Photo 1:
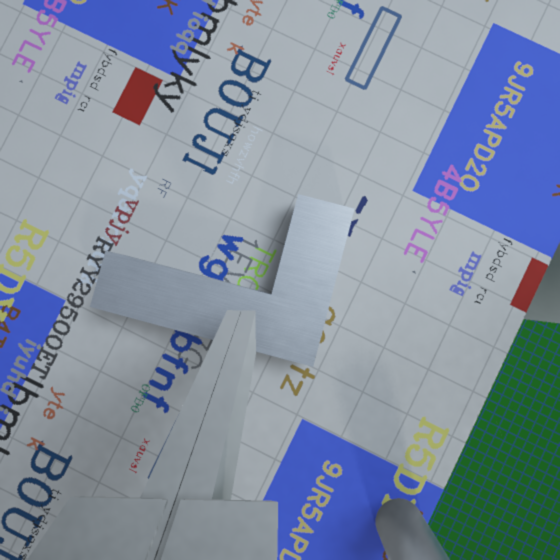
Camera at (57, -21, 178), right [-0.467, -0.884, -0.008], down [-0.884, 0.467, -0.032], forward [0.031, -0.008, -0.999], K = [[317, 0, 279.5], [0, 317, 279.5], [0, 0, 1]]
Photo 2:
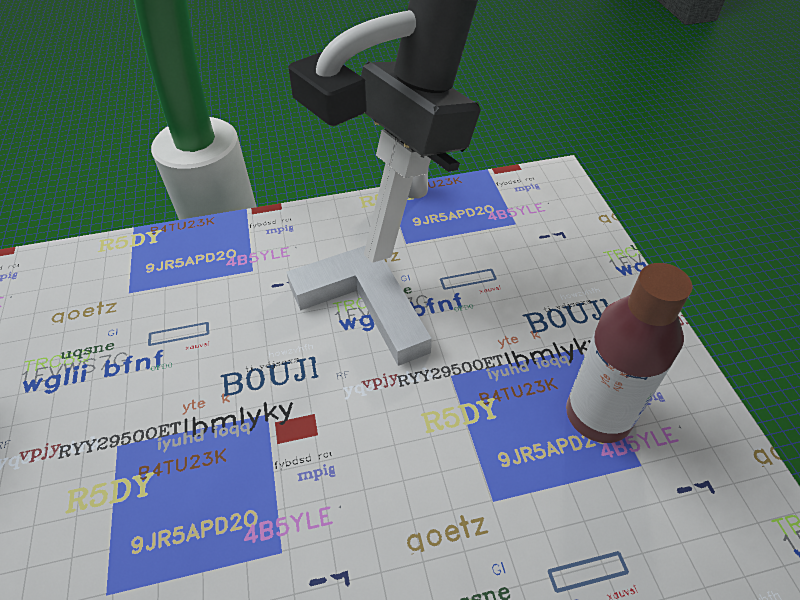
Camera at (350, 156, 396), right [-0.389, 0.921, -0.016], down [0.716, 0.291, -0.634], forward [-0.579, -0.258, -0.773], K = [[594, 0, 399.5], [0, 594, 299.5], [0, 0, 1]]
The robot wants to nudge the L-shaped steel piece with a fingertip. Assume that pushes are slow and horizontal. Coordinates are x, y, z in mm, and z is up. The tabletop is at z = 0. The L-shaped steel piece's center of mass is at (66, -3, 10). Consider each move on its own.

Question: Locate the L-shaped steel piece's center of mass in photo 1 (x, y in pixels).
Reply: (243, 290)

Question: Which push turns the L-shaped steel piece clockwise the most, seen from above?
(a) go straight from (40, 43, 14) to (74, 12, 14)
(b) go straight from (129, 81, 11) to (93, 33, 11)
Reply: (a)

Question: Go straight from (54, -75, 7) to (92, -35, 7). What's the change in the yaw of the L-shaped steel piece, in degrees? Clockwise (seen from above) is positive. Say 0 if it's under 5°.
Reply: -26

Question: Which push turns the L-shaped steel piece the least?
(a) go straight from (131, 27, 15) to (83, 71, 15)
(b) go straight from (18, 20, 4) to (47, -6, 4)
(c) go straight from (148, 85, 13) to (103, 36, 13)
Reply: (c)

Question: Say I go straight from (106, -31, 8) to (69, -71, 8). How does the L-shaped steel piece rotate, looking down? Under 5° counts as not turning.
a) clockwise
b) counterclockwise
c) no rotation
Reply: a

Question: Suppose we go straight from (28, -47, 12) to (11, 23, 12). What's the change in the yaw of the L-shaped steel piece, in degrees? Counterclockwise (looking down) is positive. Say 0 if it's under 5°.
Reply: -22

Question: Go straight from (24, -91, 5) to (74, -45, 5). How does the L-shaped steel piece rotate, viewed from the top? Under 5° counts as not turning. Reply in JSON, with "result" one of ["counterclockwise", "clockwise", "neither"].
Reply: {"result": "counterclockwise"}

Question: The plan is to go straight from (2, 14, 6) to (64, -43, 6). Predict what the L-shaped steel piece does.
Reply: It slides, and turns counterclockwise by about 45° (seen from above).

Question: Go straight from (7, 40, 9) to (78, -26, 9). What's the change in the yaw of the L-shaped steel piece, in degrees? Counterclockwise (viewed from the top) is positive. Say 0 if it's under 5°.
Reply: 32

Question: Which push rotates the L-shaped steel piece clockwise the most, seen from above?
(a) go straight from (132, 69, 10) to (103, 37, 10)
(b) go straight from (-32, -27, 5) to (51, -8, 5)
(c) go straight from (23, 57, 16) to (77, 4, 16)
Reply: (c)
